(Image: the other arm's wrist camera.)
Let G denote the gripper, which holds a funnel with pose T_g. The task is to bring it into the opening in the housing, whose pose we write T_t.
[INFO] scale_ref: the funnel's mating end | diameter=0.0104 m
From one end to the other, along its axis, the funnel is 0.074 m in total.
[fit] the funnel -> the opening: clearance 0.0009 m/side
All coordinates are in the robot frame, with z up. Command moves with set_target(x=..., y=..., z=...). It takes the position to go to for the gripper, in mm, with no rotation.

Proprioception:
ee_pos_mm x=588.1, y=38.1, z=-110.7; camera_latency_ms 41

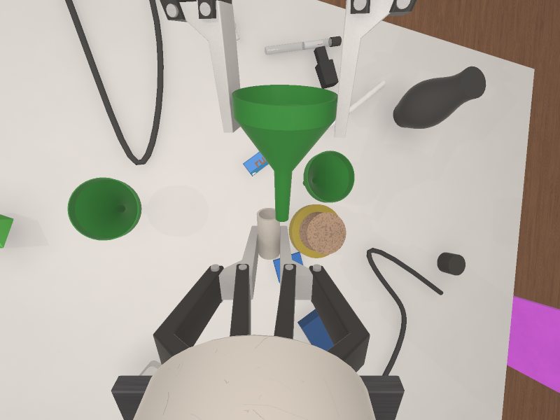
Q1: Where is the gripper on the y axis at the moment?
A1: 38.1
